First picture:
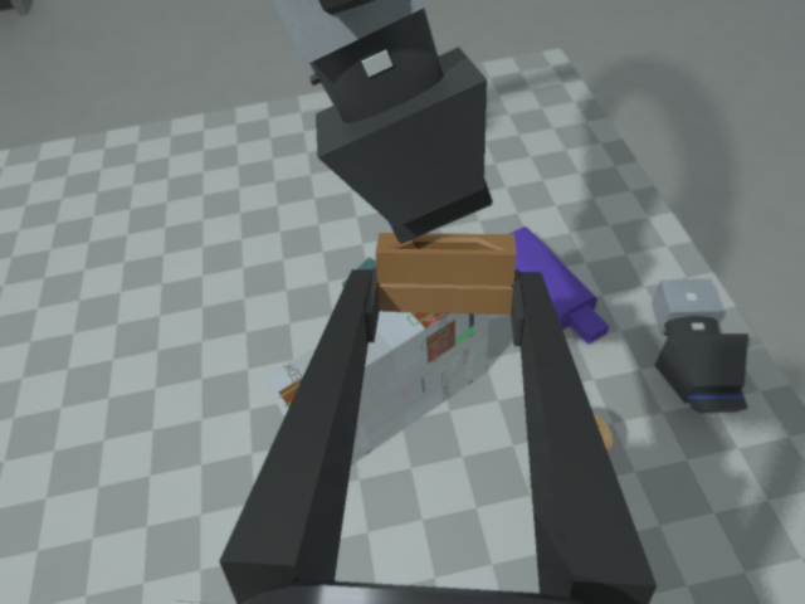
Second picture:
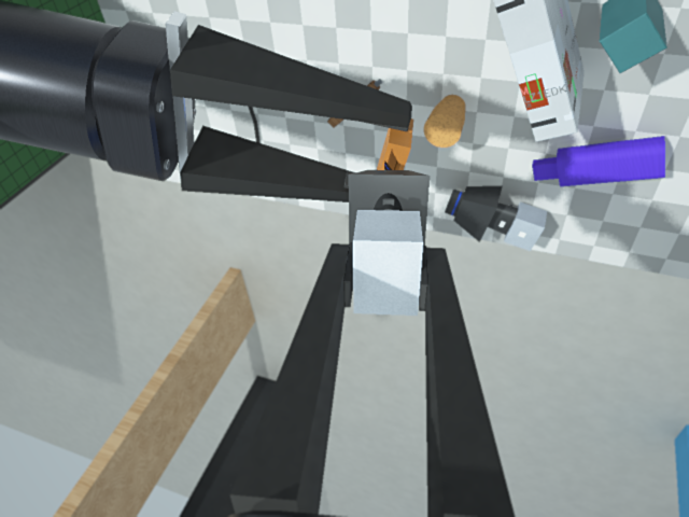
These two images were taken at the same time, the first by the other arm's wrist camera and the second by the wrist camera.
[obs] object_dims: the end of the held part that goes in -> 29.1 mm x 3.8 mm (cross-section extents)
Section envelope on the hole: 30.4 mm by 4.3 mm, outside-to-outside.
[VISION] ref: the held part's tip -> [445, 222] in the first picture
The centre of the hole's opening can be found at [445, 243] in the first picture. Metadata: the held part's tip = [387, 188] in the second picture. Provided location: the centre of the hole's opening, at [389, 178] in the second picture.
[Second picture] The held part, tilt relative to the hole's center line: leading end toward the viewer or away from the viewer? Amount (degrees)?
Away, 20.2°

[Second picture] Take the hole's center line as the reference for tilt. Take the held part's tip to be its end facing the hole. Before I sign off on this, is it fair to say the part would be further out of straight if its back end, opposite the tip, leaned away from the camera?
No

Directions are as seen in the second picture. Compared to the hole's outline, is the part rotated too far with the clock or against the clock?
against

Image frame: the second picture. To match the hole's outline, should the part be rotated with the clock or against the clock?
with

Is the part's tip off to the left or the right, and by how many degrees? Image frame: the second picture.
The left, 2.6°

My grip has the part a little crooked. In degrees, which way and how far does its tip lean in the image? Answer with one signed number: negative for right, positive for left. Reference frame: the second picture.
2.6°
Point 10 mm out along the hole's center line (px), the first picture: [445, 214]
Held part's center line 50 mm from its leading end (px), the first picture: [374, 55]
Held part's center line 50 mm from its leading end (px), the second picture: [387, 236]
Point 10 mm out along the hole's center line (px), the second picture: [387, 192]
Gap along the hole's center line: 7.4 mm
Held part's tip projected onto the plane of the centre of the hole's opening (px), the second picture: [389, 178]
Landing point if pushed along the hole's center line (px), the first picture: [445, 243]
